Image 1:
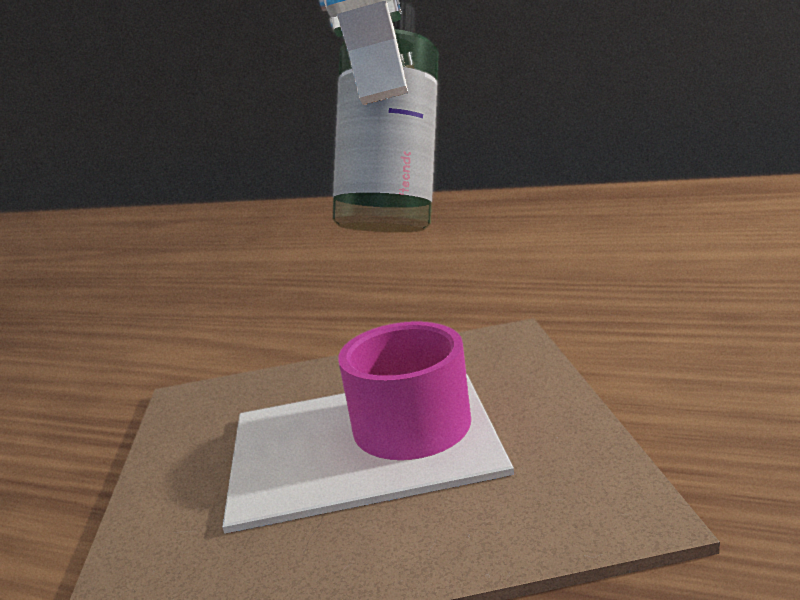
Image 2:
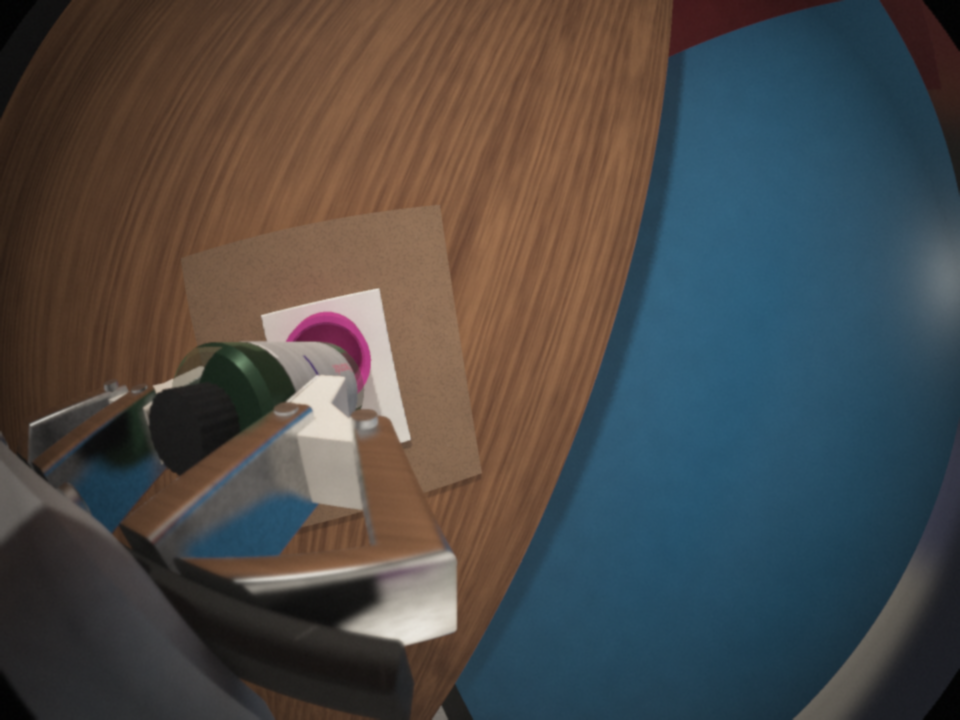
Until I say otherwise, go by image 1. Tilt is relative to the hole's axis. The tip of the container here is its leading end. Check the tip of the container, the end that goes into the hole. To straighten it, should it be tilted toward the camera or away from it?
Away from it

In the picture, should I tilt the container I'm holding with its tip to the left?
No

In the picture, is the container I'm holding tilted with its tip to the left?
Yes
